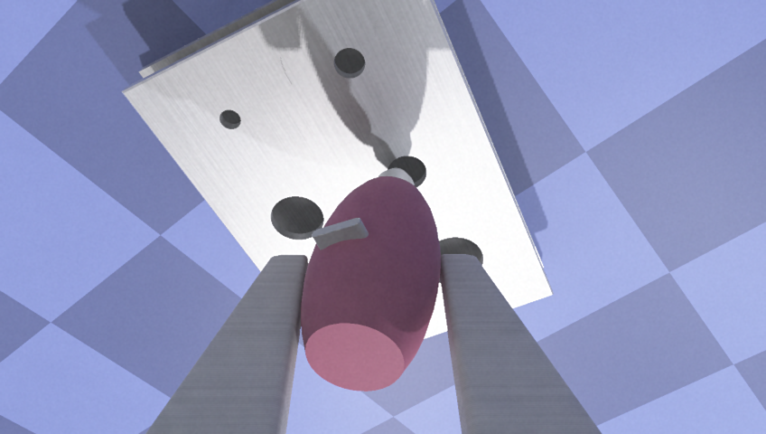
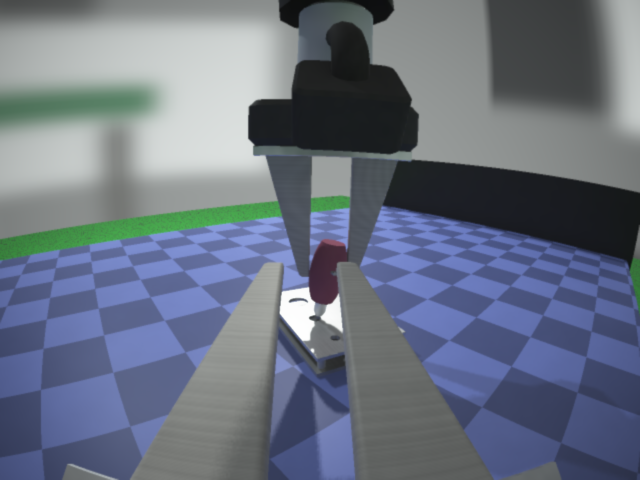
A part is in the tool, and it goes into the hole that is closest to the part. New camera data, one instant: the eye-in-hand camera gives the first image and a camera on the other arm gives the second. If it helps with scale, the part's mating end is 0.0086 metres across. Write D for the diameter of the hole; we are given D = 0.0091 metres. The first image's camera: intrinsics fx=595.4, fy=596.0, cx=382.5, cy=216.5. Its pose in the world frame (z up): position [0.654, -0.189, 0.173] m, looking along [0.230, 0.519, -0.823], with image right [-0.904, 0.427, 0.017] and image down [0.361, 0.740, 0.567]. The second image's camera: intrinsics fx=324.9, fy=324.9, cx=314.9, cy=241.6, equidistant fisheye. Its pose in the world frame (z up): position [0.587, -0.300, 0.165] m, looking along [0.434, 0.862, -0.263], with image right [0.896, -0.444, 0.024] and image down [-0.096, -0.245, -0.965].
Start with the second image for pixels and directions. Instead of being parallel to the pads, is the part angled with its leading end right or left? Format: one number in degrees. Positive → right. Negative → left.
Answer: -9
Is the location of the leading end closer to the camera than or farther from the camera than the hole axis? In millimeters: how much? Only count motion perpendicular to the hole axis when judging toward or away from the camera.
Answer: 0.4 mm closer
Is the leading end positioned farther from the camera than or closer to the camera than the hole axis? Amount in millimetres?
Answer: 0.4 mm closer
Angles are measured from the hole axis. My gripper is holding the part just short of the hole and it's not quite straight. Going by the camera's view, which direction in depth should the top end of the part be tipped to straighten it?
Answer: Toward the camera
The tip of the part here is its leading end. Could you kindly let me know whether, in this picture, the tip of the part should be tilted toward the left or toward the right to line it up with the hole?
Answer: The tip should be tilted toward the right.
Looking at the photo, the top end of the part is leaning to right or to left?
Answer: right
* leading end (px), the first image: (396, 178)
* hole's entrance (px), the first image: (406, 173)
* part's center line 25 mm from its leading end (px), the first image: (380, 249)
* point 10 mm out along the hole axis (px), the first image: (409, 197)
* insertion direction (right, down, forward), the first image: [-0.02, -0.57, 0.82]
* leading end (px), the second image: (318, 314)
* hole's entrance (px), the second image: (314, 318)
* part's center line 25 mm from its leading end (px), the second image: (325, 281)
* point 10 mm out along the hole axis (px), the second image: (315, 305)
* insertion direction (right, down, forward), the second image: [-0.02, 0.96, 0.26]
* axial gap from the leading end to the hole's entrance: 3.0 mm
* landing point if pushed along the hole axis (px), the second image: (318, 318)
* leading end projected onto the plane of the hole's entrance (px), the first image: (396, 171)
